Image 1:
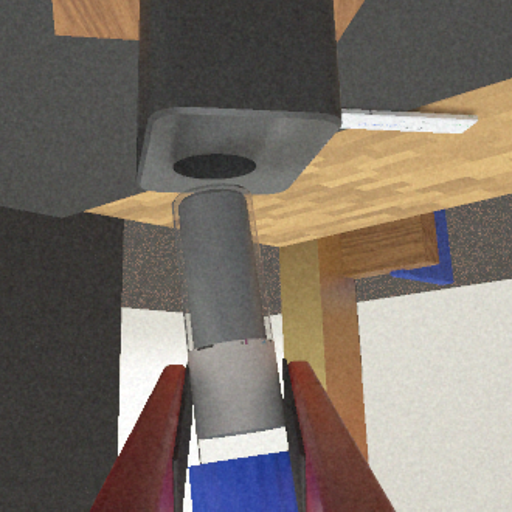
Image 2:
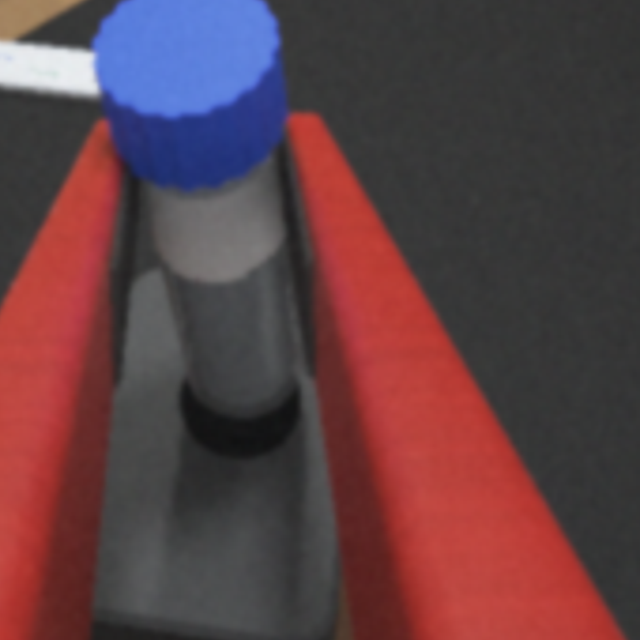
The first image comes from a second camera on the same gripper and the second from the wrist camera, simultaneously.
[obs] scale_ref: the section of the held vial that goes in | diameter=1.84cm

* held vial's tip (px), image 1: x=211, y=196
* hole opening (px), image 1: x=214, y=167
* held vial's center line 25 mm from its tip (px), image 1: x=225, y=305
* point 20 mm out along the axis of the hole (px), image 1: x=216, y=253
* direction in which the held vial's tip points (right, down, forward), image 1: [-0.14, -0.91, 0.39]
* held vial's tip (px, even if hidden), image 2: x=245, y=361
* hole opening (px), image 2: x=240, y=398
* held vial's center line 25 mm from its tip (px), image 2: x=226, y=262
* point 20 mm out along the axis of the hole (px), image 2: x=239, y=314
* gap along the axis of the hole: 6.4 mm
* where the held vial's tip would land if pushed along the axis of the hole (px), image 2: x=245, y=387
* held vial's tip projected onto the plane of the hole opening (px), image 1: x=210, y=169
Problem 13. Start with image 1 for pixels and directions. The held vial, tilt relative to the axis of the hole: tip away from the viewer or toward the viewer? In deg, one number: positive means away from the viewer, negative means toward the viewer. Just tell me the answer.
+3
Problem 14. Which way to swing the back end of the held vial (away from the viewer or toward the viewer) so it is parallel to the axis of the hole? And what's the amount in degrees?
3° away
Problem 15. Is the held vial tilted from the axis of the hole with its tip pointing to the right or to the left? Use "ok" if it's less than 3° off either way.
left
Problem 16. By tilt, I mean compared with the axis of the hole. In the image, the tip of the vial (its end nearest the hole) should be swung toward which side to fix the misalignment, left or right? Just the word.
right
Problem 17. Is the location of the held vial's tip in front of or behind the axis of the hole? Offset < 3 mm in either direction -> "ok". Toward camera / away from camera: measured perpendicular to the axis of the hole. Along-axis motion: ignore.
ok
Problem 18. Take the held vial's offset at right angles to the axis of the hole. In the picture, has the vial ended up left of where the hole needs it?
Yes
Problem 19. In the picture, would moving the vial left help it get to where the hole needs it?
No
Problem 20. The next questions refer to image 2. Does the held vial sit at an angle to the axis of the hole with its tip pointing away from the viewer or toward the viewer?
away
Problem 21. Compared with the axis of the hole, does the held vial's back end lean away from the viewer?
no
